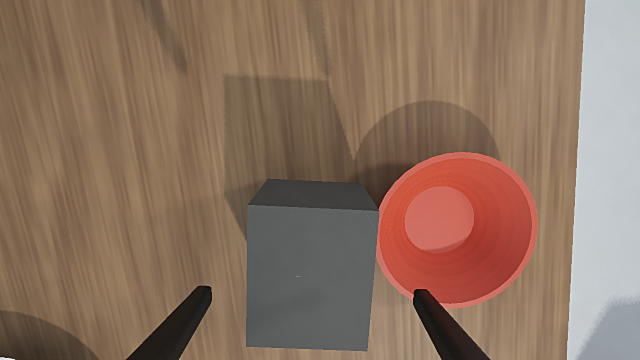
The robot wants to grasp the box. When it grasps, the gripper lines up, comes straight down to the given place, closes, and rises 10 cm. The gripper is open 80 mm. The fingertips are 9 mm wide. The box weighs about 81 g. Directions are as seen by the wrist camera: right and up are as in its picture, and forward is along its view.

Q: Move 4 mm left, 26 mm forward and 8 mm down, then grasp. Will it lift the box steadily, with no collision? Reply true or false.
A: false

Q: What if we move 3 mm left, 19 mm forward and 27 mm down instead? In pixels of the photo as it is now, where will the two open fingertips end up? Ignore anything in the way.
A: [219, 339] and [395, 341]

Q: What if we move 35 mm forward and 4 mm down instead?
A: [234, 277] and [393, 280]
